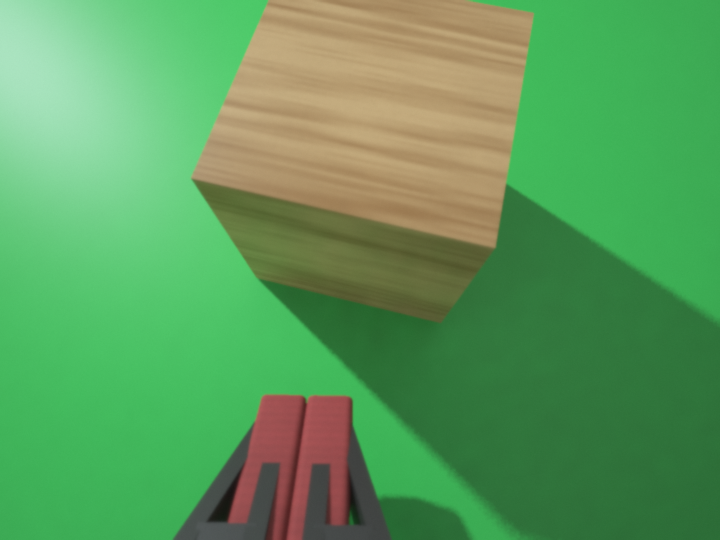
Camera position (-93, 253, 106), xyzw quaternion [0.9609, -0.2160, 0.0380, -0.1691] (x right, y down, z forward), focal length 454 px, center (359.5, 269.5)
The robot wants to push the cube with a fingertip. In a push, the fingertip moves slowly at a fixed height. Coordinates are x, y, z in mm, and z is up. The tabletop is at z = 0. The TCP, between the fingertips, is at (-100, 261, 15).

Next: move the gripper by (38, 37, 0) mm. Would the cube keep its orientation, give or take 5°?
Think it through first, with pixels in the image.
The push goes from (308, 411) to (398, 185).
In the image, it goes mostly up.
The center of mass is at (372, 167). Projected to the push's height, it's at (371, 188).
The push's line passes right of the center of mass.
Pushing up, right of the center of mass, turns it counterclockwise.
Answer: No
